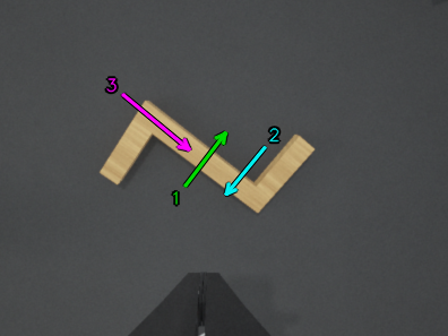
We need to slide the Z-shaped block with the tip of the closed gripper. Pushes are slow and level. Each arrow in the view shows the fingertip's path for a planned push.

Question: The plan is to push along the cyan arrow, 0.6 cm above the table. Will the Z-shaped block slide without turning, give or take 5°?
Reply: No
